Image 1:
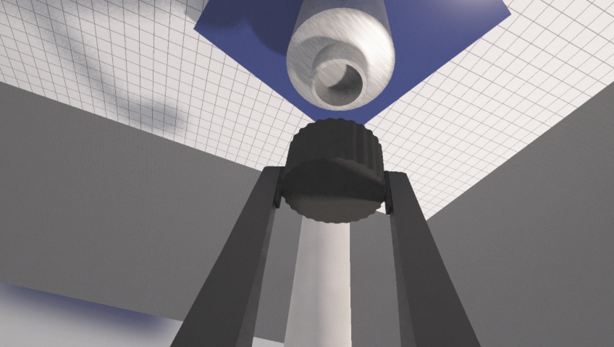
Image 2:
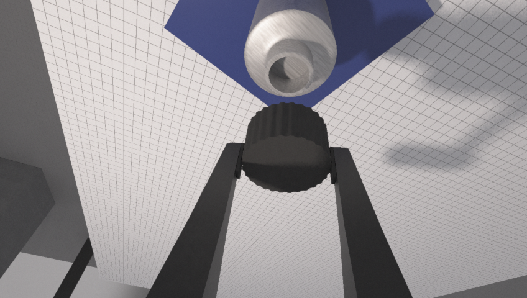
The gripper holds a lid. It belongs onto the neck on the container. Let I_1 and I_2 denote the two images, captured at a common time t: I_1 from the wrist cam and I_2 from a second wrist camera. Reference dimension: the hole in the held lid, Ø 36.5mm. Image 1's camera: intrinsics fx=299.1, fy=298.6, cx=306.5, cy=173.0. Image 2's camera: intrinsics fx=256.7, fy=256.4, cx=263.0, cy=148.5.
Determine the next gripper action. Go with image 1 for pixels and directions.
It's lined up and straight, so push it straight on.
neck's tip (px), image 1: (338, 85)
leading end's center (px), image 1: (334, 155)
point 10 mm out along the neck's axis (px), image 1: (337, 95)
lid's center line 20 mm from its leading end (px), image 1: (332, 188)
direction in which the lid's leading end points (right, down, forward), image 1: [0.11, -0.73, 0.67]
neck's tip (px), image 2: (288, 75)
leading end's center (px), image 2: (286, 134)
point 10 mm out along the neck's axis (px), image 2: (288, 83)
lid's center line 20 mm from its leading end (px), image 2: (285, 162)
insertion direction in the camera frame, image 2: [0.09, -0.73, 0.68]
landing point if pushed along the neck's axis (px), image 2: (288, 75)
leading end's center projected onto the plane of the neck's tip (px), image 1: (338, 86)
